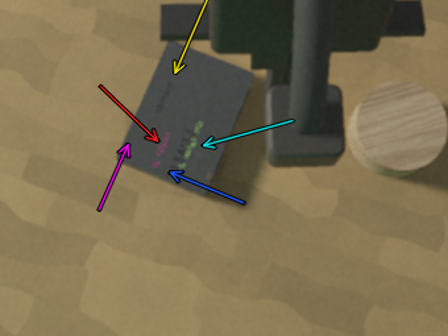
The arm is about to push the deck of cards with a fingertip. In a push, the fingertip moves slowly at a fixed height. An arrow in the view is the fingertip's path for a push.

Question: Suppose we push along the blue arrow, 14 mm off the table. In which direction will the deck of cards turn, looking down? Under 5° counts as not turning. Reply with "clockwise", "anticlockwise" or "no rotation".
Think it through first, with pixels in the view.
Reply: The push goes from (243, 203) to (170, 172).
In the view, it goes mostly left.
The center of mass is at (186, 118).
The push's line passes below the center of mass.
Pushing left, below the center of mass, turns it clockwise.
Answer: clockwise
